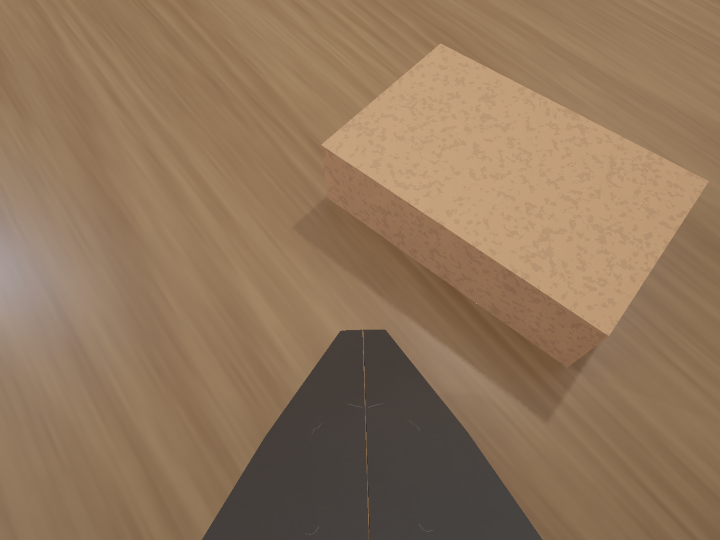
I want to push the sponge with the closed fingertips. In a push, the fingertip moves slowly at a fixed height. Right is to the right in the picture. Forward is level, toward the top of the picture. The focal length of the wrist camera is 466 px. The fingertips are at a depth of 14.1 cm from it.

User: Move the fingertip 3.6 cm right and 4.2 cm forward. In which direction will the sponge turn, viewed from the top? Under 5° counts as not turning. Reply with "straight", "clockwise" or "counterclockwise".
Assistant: straight

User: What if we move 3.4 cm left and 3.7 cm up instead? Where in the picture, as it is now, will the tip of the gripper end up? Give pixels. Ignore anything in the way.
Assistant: (217, 282)

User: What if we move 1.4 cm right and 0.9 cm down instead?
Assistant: (405, 345)
